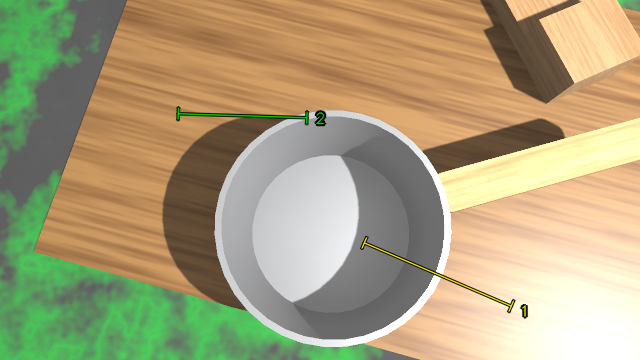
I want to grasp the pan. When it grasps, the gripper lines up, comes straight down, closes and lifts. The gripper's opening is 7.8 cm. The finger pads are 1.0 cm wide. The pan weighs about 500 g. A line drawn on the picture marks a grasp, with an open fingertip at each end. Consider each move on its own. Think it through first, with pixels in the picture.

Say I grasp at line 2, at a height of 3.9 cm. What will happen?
Open fingertips: (178, 113) and (306, 117)
Way in: a finger hits the pan at (311, 113).
Answer: A finger hits the pan on the way in.

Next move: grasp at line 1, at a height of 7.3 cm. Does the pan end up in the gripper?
Open fingertips: (364, 242) and (511, 306)
Way in: clear.
Between the pads: nothing. They close 0.8 cm short of it.
Answer: No.
